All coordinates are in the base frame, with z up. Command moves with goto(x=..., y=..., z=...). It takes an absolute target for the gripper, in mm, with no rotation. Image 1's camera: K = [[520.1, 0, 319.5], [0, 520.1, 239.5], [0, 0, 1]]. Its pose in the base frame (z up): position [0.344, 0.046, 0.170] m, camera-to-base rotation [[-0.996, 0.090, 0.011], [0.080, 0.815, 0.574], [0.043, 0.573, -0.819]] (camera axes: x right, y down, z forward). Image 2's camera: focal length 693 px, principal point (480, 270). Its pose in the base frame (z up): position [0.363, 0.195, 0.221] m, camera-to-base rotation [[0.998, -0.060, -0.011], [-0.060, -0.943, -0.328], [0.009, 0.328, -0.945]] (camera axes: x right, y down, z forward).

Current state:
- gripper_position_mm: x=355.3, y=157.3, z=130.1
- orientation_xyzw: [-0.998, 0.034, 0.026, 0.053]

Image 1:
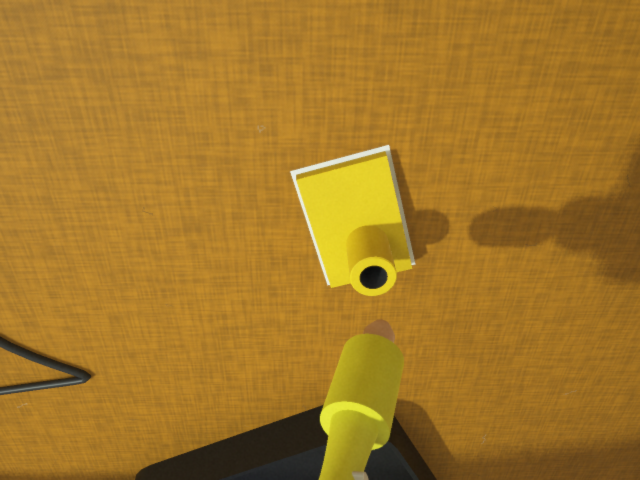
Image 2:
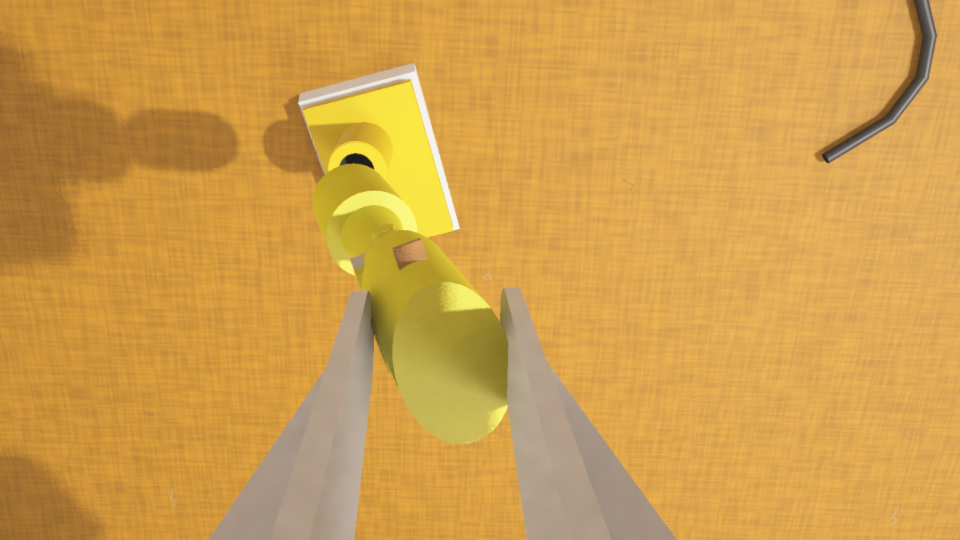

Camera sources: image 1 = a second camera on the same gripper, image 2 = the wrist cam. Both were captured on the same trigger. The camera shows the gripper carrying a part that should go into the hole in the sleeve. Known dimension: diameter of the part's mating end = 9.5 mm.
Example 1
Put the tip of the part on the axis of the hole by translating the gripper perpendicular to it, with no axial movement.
goto(x=355.2, y=154.8, z=129.9)
